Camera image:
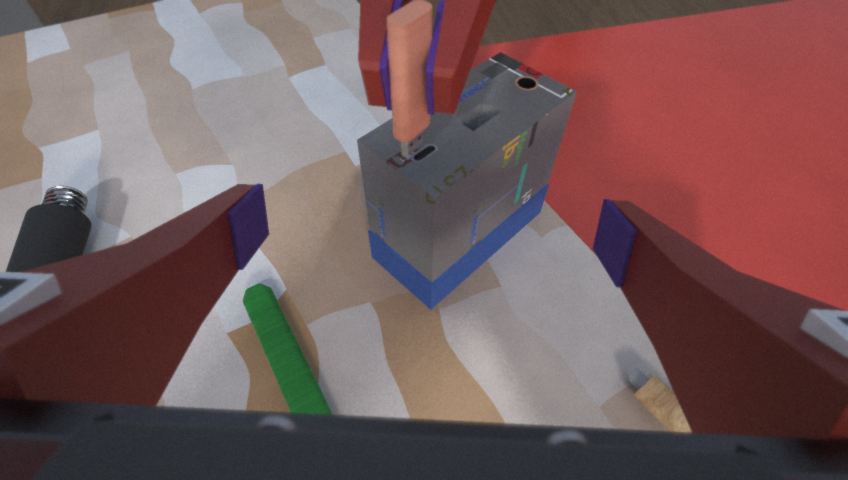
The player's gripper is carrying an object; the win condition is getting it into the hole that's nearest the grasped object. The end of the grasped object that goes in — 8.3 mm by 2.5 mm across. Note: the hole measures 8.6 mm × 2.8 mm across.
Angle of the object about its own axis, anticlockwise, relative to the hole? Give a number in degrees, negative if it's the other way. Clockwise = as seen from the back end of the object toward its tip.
6
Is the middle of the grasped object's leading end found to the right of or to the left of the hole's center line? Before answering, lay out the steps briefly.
Tip at [412, 147], hole at [424, 153]
Gap along the axis ≈ 8.9 mm
Pushed straight in, it lands at [412, 169]
Its miss has a component of 11.9 px to the left
Scale that way ≈ 3.19 px/mm
Offset = 11.9 / 3.19 = 3.7 mm
Final answer: Left
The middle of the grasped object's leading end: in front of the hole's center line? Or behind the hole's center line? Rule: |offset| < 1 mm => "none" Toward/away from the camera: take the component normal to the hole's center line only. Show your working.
Tip at [412, 147], hole at [424, 153]
Gap along the axis ≈ 8.9 mm
Pushed straight in, it lands at [412, 169]
Its miss has a component of 16.7 px toward the viewer
Scale that way ≈ 2.24 px/mm
Offset = 16.7 / 2.24 = 7.5 mm
Final answer: In front
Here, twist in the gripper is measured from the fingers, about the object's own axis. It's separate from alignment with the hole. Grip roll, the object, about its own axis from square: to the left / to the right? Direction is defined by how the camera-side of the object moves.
Left
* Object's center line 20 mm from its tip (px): [411, 90]
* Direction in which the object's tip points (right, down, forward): [-0.01, 0.58, 0.81]
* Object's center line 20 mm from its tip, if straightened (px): [411, 89]
